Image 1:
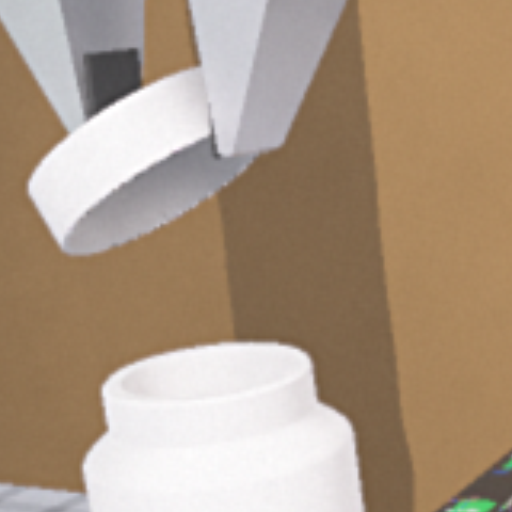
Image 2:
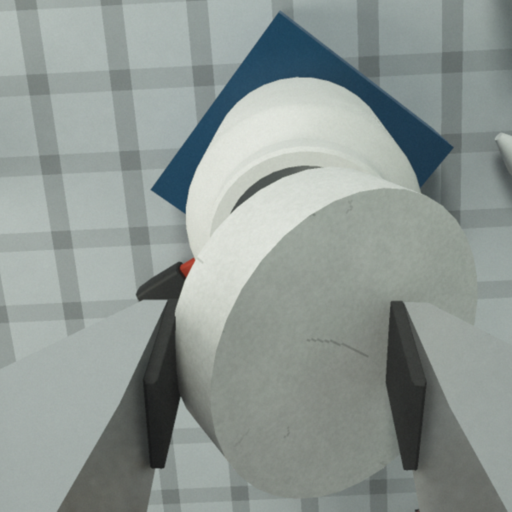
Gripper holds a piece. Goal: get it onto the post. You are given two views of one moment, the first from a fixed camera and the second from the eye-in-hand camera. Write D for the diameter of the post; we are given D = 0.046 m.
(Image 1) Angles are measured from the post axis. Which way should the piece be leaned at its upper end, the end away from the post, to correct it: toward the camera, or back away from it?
Toward the camera

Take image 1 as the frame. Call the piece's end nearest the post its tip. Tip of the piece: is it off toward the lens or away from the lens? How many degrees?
Toward the lens, 25°

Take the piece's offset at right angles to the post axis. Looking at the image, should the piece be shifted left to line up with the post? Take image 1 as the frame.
No

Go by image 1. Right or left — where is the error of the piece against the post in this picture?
Left

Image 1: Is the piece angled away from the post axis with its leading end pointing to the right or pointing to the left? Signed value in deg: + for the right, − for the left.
+21

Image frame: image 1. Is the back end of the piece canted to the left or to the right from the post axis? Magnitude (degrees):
Left, 21 degrees

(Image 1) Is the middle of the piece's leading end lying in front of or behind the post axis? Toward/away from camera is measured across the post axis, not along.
In front

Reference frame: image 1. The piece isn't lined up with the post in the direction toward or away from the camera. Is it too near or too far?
Too near
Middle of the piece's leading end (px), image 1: (167, 190)
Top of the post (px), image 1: (206, 371)
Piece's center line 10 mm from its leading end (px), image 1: (143, 148)
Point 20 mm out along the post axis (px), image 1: (191, 280)
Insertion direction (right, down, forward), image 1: [0.11, 0.89, 0.43]
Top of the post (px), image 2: (306, 245)
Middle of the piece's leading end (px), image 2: (310, 312)
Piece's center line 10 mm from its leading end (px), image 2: (346, 337)
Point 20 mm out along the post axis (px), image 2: (308, 281)
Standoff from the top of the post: 40.0 mm
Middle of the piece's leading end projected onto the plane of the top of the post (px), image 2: (305, 232)
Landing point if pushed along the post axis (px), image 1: (197, 375)

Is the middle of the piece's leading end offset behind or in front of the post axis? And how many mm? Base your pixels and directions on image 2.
In front, 3.2 mm
